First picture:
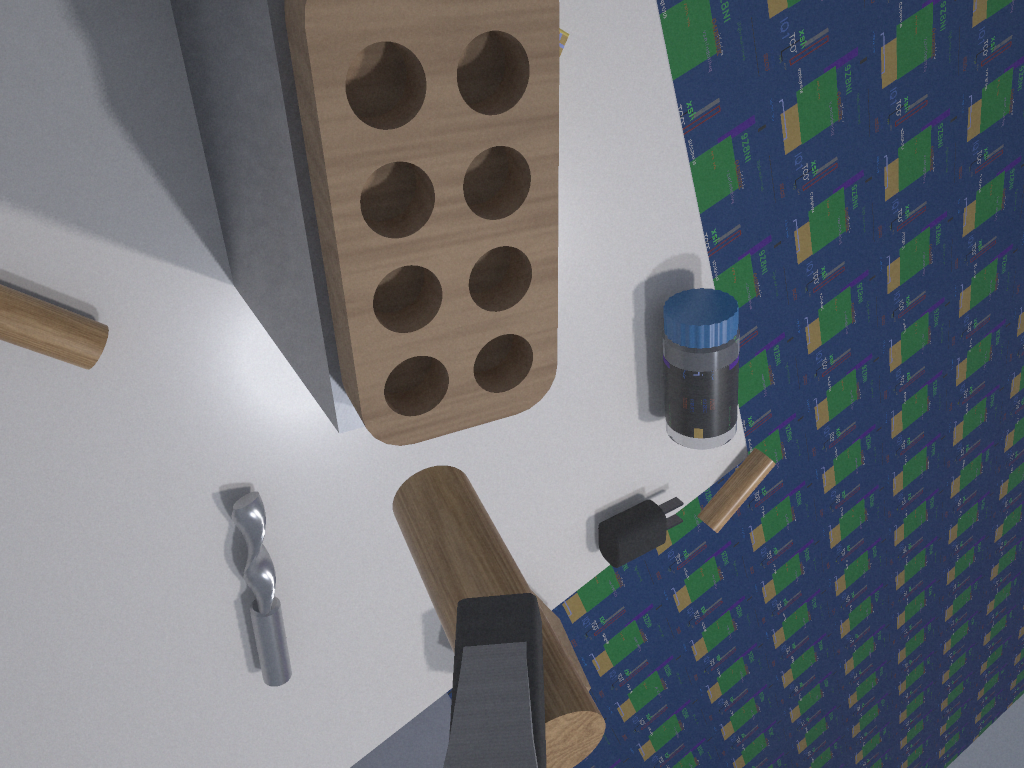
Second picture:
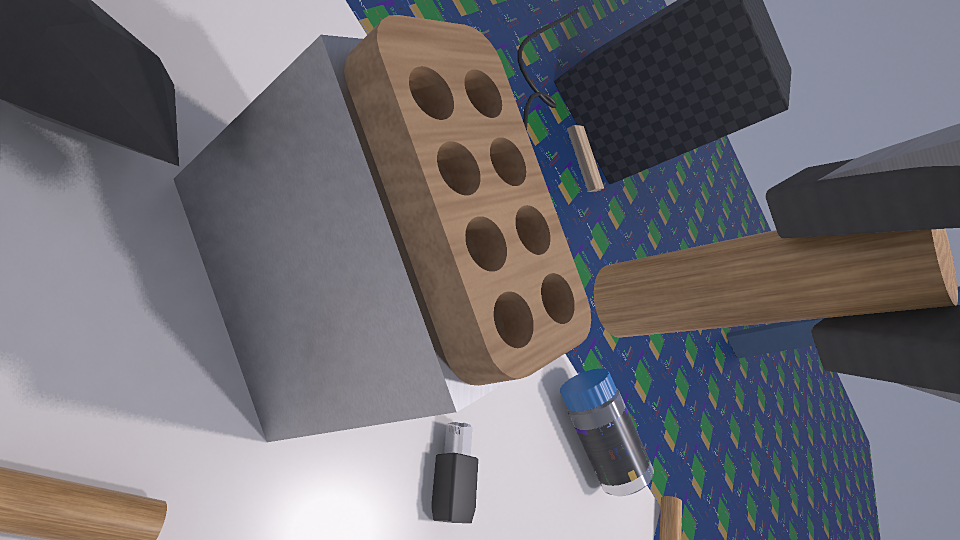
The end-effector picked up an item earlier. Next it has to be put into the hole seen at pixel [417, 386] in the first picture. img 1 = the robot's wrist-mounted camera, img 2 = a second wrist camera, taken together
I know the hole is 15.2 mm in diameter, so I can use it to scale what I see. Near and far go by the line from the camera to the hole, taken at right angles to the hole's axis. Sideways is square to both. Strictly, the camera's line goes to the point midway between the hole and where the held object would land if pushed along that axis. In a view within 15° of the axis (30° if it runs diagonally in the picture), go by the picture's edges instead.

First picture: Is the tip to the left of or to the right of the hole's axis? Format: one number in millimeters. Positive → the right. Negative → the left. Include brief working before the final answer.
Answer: Tip at (432, 497), hole at (417, 386)
Gap along the axis ≈ 37.0 mm
Pushed straight in, it lands at (371, 399)
Its miss has a component of 45.3 px to the left
Scale that way ≈ 4.6 px/mm
Offset = 45.3 / 4.6 = 9.8 mm
=> -9.8
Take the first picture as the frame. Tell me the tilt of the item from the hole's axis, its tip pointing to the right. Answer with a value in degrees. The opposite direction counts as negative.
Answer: 4
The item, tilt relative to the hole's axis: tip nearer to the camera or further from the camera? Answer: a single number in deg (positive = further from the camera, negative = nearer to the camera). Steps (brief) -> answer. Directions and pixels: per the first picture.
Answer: If it were straight, the item would be seen about 42° from end-on
It's seen about 46° from end-on
Its rear end leans 46 - 42 = 4° further from the camera, so its tip points nearer to the camera
=> -4
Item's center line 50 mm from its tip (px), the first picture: (550, 735)
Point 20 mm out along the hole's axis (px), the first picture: (450, 432)
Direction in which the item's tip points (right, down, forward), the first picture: [-0.39, -0.54, 0.74]
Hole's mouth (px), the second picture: (514, 319)
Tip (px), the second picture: (615, 300)
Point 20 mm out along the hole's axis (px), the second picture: (575, 303)
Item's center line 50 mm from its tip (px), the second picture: (926, 253)
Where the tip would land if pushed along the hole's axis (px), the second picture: (489, 333)
